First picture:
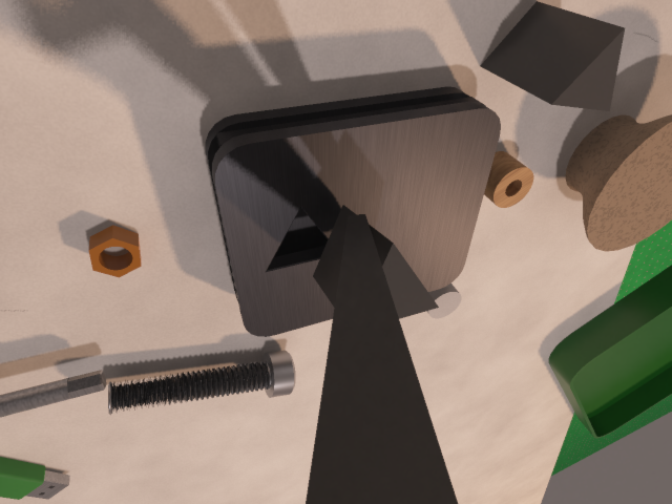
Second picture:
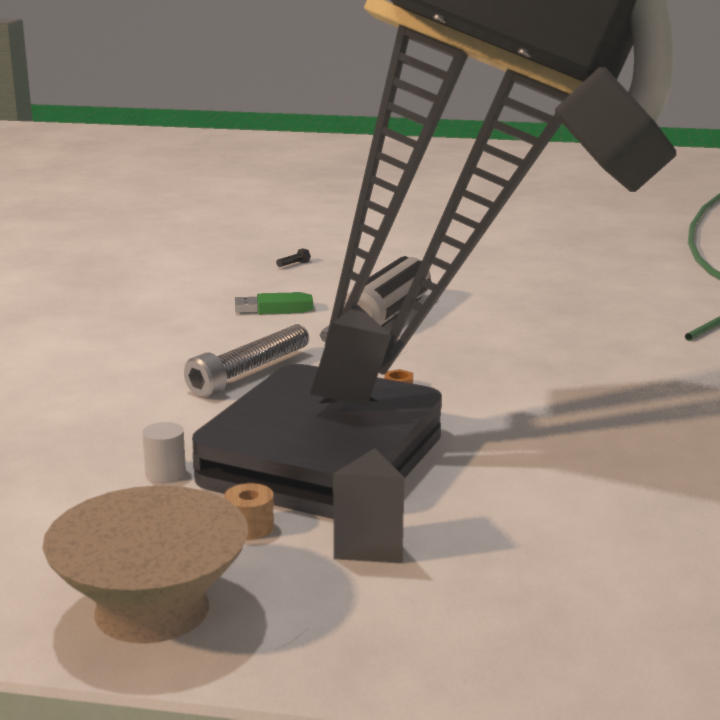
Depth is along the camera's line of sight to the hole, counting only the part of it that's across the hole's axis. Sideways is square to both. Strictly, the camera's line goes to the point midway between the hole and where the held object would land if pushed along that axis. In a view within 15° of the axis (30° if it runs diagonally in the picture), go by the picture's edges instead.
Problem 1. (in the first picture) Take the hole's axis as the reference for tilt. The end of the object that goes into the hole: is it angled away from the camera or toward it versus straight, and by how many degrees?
Away from the camera, 16°

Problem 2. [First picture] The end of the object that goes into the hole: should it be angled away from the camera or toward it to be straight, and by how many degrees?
Toward the camera, 16°

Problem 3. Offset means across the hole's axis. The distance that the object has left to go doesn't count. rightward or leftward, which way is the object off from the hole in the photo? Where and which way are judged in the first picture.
rightward

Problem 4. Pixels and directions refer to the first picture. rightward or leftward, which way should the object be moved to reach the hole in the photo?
leftward

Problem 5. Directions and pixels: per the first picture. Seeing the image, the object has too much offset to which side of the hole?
The right
